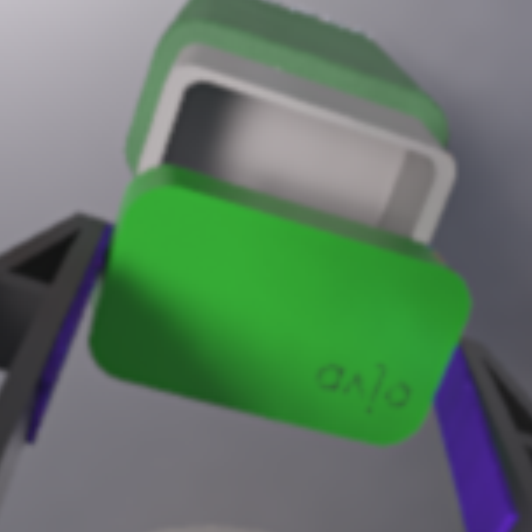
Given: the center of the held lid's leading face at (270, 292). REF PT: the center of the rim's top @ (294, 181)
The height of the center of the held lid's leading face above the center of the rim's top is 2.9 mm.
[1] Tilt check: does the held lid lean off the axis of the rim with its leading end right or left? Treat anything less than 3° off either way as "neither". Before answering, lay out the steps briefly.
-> Leading end at (270, 292)
10 mm back along its center line: (280, 319)
If it were straight, that would be at (272, 320)
The difference has a component of 8.5 px right
At about 7.78 px/mm, that's 8.5 / 7.78 = 1.1 mm
Its tail end leans asin(1.1 / 10) = 6° that way, so its leading end points left
Answer: left

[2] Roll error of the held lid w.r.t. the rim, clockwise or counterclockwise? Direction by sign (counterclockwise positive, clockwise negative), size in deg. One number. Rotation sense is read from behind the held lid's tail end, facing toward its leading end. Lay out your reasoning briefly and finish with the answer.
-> Across its leading end, its midline runs from (107, 246) to (422, 335)
Matched to the rim, that would run from (107, 246) to (422, 335)
So it's rolled about 0°
Answer: 0

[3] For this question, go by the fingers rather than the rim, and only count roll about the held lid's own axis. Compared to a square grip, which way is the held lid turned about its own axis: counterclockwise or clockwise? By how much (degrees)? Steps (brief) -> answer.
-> Across its leading end, its midline runs from (107, 246) to (422, 335)
Square in the fingers, that would run from (107, 245) to (421, 336)
So it's rolled about 0°
Answer: 0°

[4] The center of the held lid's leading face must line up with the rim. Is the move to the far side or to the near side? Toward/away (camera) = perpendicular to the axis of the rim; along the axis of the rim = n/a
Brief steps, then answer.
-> Leading end at (270, 292), rim at (294, 181)
Gap along the axis ≈ 2.9 mm
Pushed straight on, it lands at (270, 285)
Its miss has a component of 100.9 px to the far side
Scale that way ≈ 6.89 px/mm
Offset = 100.9 / 6.89 = 14.6 mm
Answer: near side

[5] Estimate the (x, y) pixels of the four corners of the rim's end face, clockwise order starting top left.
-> (173, 59), (462, 158), (406, 295), (126, 205)

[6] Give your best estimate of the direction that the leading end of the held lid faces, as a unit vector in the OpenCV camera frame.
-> [-0.14, -0.30, 0.94]

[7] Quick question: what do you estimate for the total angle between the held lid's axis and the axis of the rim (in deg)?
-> 6°

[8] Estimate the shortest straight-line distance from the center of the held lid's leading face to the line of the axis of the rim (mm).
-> 15.5 mm
